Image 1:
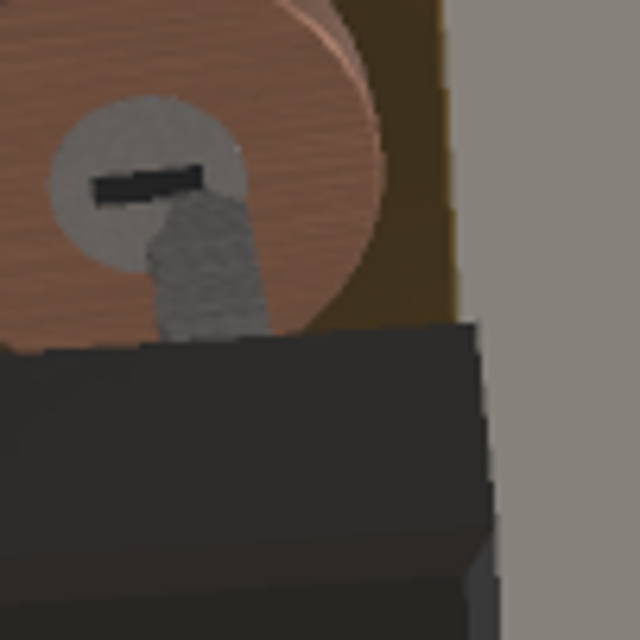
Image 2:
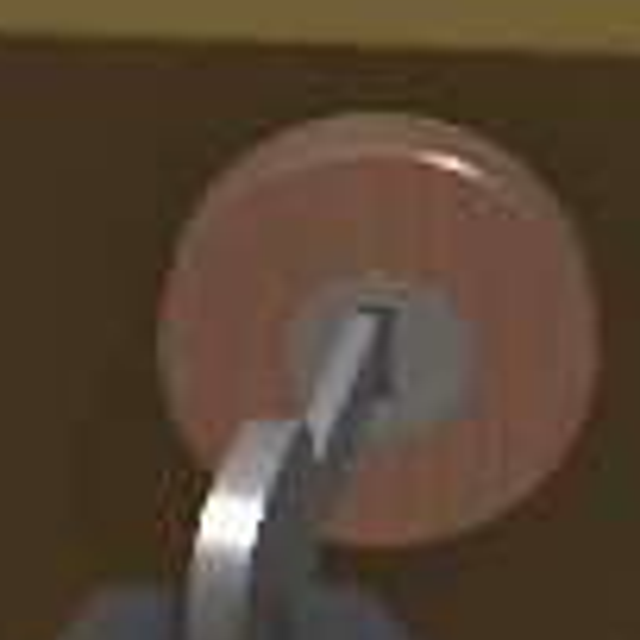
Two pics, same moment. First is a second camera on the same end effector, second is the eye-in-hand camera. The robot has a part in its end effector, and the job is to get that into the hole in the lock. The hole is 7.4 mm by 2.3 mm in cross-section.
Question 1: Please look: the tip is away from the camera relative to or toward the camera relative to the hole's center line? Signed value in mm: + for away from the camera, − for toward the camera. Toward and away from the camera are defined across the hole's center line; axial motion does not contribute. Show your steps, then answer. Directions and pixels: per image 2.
Image 2: tip at [372, 344], hole at [376, 355]
Image 1: tip at [191, 206], hole at [147, 186]
Let g be the gap along the axis, d the offset away from image 2's camera, and s the offset to the right in image 2
s ≈ -0.4 mm
In image 2 it looks -0.8 mm out along the axis: 0.42 g + 0.91 d = -0.8
In image 1 it looks 1.6 mm out along the axis: 0.48 g - 0.02 d + 0.88 s = 1.6
Solving: g = 4.0 mm, d = -2.7 mm
Answer: -2.7
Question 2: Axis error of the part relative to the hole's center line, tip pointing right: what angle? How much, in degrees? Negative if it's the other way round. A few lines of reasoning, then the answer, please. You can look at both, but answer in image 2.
Tip at [372, 344]
30 mm back along its center line: [285, 547]
If it were straight, that would be at [355, 553]
The difference has a component of 69.5 px left
At about 16.74 px/mm, that's 69.5 / 16.74 = 4.2 mm
Its rear end leans asin(4.2 / 30) = 8° that way, so its tip points right
Answer: 8
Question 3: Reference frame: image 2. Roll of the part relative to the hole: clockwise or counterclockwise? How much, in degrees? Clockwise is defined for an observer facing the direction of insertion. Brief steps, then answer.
Across its tip, its midline runs from [358, 342] to [386, 345]
Matched to the hole, that would run from [358, 342] to [386, 345]
So it's rolled about 0°
Answer: 0 degrees
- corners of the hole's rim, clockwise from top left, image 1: [89, 177], [201, 164], [205, 195], [94, 208]
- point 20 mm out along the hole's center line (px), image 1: [165, 344]
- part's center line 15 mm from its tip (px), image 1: [203, 295]
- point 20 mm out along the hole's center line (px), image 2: [366, 485]
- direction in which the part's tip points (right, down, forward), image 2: [0.21, -0.38, 0.90]
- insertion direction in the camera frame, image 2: [0.07, -0.39, 0.92]
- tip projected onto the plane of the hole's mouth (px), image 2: [373, 321]
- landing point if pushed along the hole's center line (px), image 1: [187, 178]
